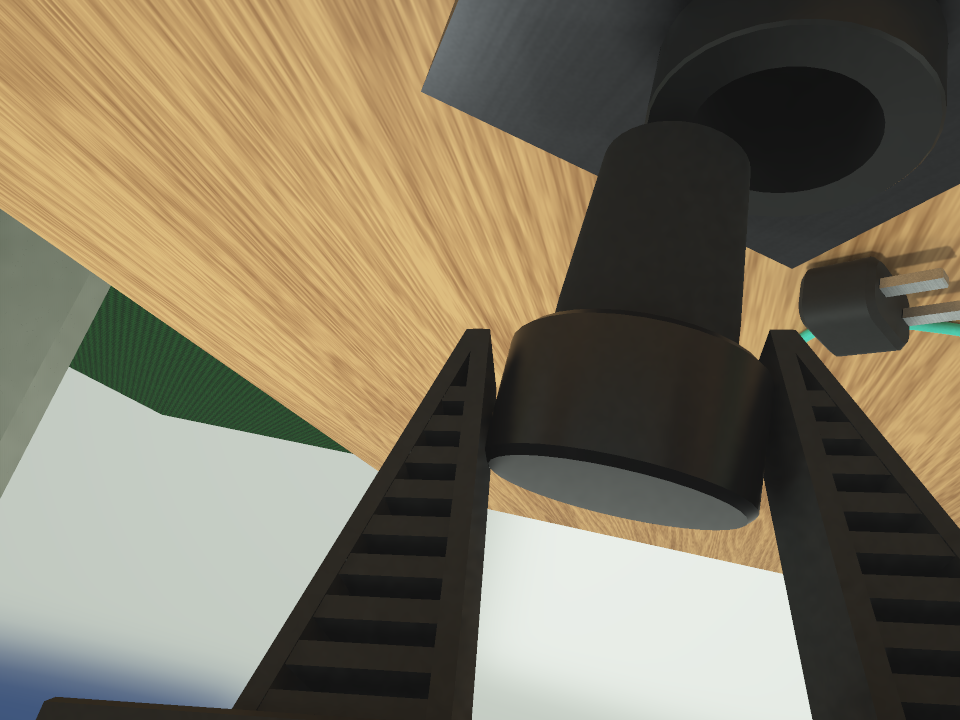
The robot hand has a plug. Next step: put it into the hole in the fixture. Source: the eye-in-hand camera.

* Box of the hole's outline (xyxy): [689, 66, 884, 192]
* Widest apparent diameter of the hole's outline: 196 px
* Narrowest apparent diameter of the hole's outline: 125 px
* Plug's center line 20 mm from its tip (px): (650, 296)
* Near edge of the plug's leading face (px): (677, 121)
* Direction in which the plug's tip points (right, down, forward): [0.25, -0.91, 0.32]
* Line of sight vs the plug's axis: 53°
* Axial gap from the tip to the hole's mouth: 3.7 mm
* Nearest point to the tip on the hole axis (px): (778, 159)
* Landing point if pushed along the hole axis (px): (678, 149)

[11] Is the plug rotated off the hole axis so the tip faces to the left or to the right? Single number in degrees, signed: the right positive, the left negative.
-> 0

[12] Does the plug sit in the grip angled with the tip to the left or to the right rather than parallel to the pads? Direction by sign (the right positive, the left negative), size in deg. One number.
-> 12

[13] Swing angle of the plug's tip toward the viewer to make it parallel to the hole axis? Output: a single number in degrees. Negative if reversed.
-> -2

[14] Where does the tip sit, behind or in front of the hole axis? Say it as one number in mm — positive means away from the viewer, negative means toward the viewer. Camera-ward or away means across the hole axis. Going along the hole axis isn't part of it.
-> 3.5
